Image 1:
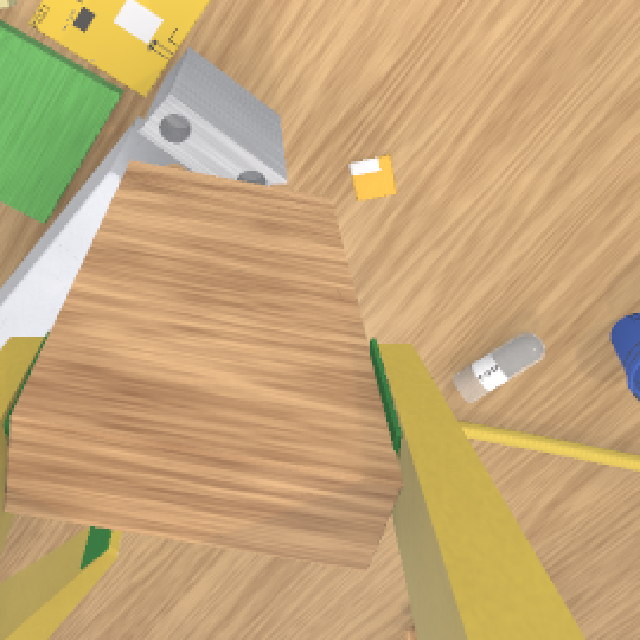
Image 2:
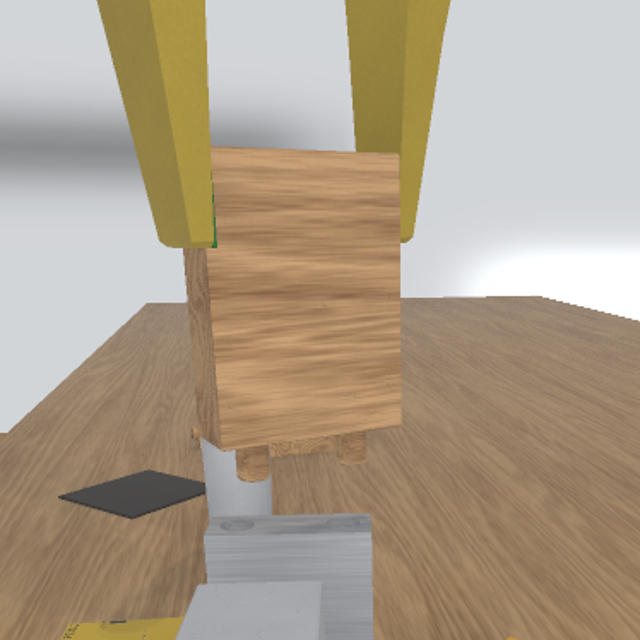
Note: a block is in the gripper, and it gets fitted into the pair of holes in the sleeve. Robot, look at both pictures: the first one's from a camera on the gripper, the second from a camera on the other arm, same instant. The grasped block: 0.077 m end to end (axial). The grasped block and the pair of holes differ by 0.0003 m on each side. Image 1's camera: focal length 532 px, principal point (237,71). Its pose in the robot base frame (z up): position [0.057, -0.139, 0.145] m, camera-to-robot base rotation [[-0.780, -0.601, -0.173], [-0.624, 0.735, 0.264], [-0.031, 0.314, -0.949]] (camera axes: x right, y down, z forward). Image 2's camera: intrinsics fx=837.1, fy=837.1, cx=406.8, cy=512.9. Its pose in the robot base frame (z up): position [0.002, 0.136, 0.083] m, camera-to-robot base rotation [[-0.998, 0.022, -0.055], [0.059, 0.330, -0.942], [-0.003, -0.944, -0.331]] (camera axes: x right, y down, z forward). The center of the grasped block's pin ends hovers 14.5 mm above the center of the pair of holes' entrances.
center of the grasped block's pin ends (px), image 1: (227,186)
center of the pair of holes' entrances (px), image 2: (290,524)
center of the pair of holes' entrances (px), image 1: (213,156)
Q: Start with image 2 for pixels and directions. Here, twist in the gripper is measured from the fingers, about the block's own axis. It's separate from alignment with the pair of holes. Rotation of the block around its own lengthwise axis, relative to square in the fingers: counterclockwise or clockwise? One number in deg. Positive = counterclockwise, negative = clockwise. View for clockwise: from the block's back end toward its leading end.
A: -11.4
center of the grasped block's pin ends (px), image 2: (304,469)
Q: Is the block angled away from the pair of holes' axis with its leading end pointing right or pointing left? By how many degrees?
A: 0.0°
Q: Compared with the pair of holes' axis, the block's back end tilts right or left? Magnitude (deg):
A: 0.0°
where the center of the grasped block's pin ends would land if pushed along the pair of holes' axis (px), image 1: (229,160)
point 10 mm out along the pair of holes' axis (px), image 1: (211,173)
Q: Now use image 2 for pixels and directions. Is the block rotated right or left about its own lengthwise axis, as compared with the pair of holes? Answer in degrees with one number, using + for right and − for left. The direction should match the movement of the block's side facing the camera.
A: 27.7
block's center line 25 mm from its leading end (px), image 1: (221,245)
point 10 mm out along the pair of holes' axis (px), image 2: (288,488)
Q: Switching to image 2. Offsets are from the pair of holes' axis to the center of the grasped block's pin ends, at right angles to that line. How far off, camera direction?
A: 1.6 mm too far from the camera.
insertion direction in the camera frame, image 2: [0.00, 0.94, 0.33]
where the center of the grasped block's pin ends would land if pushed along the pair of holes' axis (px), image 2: (306,521)
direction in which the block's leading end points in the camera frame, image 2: [0.00, 0.94, 0.33]
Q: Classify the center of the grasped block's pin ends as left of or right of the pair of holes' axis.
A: right
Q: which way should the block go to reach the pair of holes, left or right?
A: left
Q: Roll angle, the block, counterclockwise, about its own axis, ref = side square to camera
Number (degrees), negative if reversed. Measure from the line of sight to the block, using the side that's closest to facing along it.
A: 23.8
